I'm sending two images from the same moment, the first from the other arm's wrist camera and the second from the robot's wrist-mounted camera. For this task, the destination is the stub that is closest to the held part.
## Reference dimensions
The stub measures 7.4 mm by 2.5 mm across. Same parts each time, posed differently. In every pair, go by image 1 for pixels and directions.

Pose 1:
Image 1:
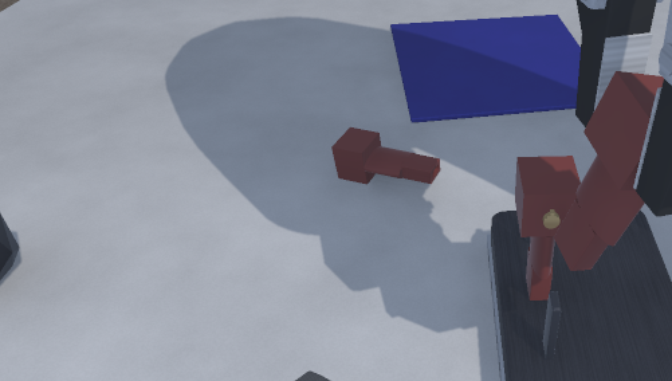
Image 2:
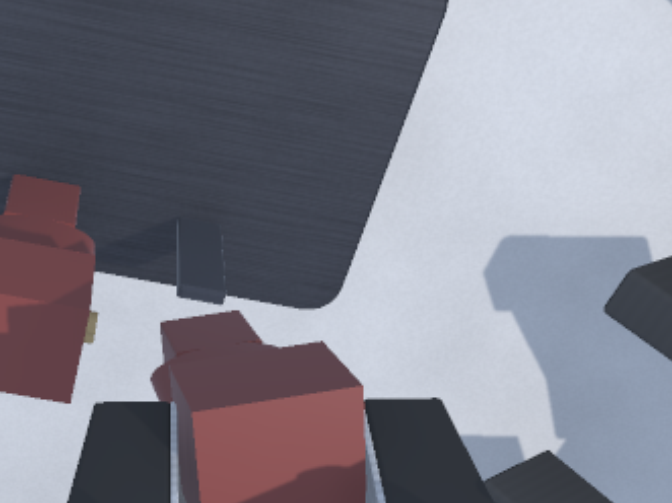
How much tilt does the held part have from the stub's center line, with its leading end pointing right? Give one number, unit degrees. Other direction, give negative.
-18
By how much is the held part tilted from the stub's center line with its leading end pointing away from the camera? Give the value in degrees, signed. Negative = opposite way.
1
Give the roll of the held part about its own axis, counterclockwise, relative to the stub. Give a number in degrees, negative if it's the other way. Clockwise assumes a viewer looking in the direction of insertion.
17
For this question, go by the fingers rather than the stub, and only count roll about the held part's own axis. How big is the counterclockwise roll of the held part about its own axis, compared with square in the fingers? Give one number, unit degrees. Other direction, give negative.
5
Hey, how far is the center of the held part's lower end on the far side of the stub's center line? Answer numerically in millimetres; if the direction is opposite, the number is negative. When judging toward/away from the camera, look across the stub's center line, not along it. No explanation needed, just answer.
2
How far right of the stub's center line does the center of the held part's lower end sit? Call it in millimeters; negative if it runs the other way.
3

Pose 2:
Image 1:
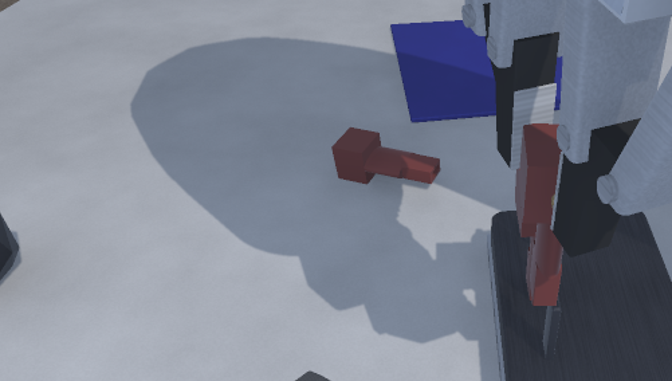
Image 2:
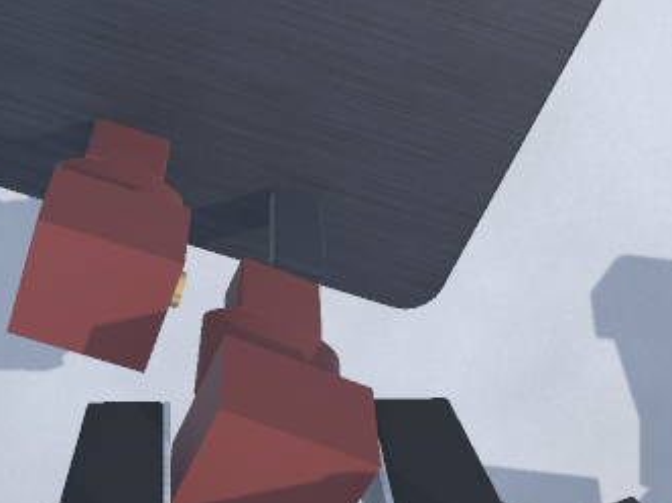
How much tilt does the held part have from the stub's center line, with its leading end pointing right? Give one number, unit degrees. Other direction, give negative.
-1
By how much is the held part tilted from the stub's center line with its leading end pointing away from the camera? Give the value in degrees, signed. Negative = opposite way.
-1
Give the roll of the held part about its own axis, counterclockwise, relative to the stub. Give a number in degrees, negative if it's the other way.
-3
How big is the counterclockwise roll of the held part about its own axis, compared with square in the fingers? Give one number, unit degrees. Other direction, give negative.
-22
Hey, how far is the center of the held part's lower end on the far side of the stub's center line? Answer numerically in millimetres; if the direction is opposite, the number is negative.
2
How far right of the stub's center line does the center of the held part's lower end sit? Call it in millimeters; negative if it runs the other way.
-4

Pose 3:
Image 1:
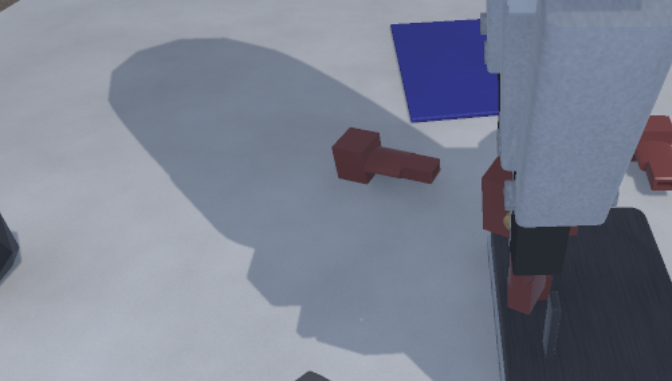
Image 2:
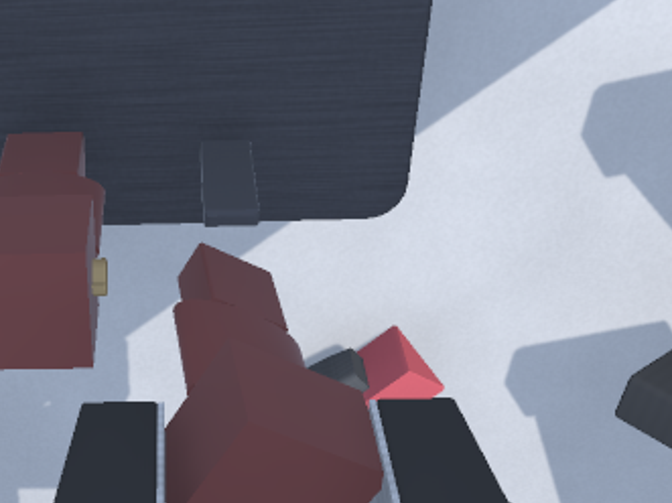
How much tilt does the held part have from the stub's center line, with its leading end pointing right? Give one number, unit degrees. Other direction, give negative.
1
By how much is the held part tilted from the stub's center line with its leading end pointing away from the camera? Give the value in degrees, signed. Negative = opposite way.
6
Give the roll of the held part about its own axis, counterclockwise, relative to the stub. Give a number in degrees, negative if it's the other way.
-30
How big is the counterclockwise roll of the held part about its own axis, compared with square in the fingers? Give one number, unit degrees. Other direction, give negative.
-30
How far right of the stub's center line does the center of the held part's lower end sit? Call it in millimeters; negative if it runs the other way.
-8
